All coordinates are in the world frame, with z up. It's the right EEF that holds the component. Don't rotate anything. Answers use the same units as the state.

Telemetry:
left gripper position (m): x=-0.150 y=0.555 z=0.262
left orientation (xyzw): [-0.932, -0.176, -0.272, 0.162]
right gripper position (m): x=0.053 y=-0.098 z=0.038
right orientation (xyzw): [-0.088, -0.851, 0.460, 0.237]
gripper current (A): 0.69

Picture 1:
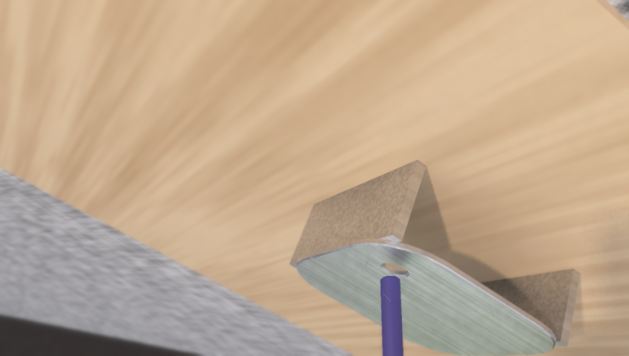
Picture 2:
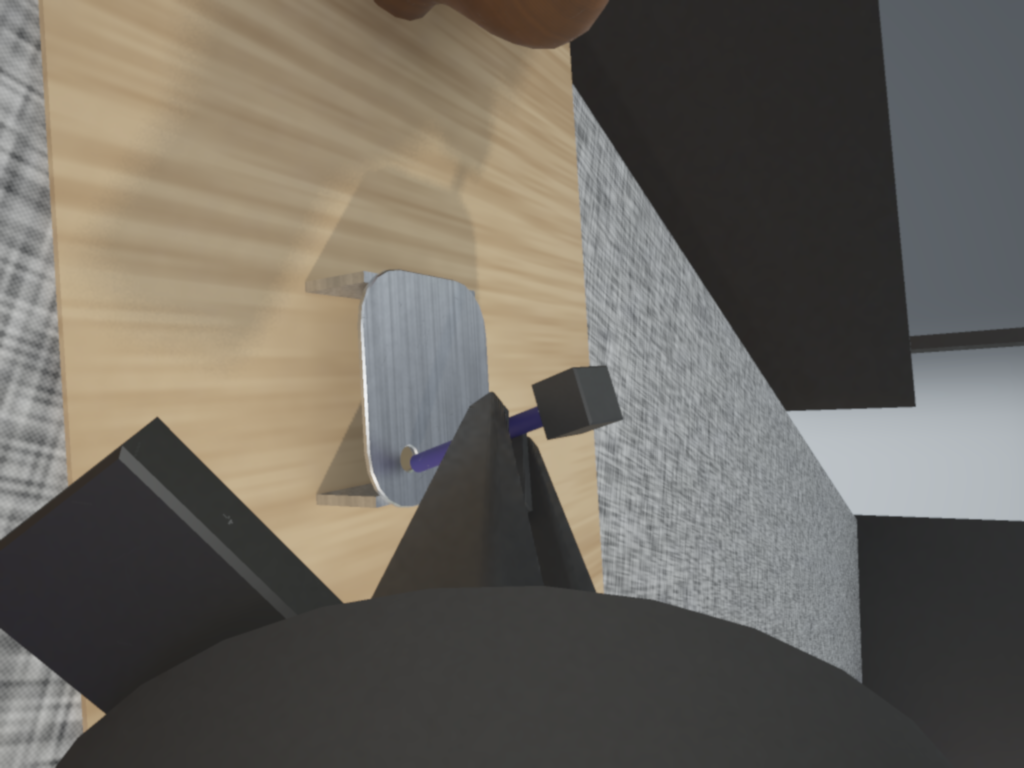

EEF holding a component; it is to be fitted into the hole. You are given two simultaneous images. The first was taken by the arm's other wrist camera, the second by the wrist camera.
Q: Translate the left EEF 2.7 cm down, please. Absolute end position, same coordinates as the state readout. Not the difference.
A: x=-0.150 y=0.555 z=0.235
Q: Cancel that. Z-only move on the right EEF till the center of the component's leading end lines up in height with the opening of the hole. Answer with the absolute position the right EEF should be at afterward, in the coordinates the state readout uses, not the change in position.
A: x=0.053 y=-0.098 z=0.035
